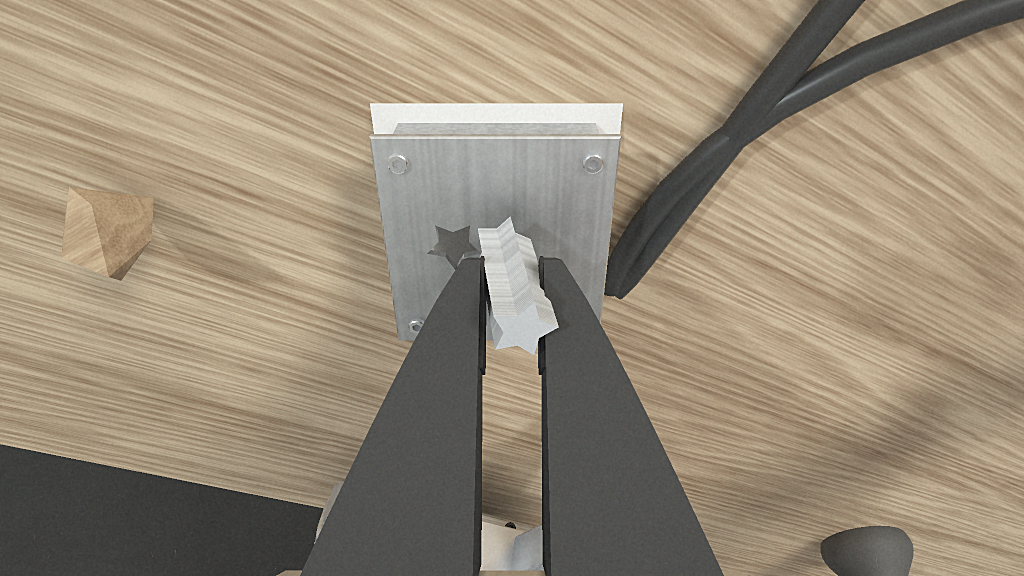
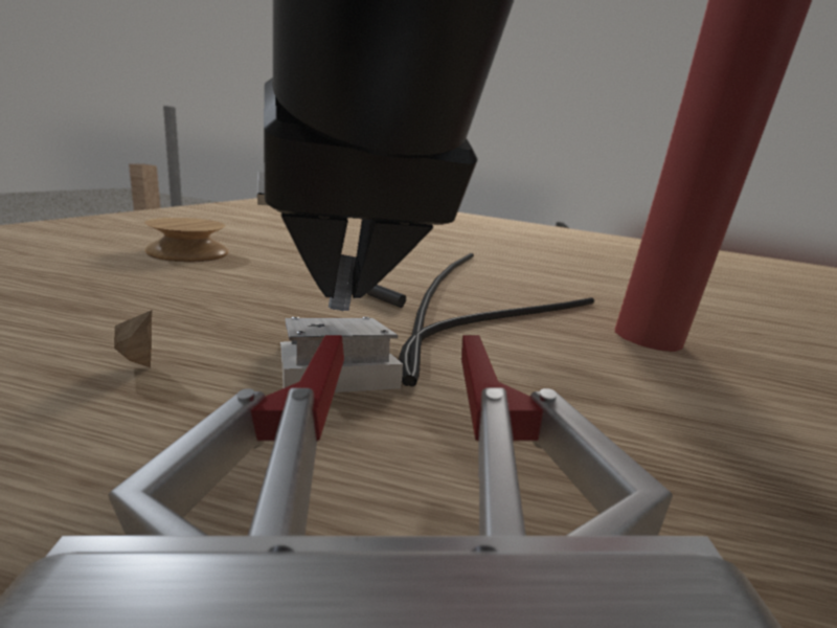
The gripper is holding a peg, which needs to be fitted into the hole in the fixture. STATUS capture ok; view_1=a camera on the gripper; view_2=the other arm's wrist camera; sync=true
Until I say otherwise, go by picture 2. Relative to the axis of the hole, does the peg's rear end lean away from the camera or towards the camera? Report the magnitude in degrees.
away, 1°
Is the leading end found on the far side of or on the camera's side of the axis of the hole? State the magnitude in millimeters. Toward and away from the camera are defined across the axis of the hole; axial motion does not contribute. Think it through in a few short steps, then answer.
Picture 2: leading end at (338, 309), hole at (318, 325)
Picture 1: leading end at (501, 241), hole at (453, 246)
Let g be the gap along the axis, d the offset away from picture 2's camera, and s the offset to the right in picture 2
s ≈ 10.4 mm
In picture 2 it looks 8.9 mm out along the axis: 0.99 g + 0.17 d = 8.9
In picture 1 it looks -2.6 mm out along the axis: 0.52 g - 0.85 d - 0.05 s = -2.6
Solving: g = 7.8 mm, d = 7.2 mm
Answer: far side, 7.2 mm
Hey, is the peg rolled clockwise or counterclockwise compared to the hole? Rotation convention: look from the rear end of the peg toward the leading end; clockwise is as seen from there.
counterclockwise
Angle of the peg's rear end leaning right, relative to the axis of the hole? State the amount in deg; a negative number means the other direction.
8
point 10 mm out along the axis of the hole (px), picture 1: (450, 269)
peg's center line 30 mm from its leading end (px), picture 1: (523, 329)
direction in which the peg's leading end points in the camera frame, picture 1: [-0.14, -0.57, 0.81]
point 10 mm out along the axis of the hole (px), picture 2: (318, 306)
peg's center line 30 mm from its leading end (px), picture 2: (346, 255)
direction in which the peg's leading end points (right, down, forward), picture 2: [-0.18, 0.98, 0.10]
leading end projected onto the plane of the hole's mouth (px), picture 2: (337, 323)
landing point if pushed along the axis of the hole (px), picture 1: (502, 223)
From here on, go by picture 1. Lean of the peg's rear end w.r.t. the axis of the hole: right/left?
right
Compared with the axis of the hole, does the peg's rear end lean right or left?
right
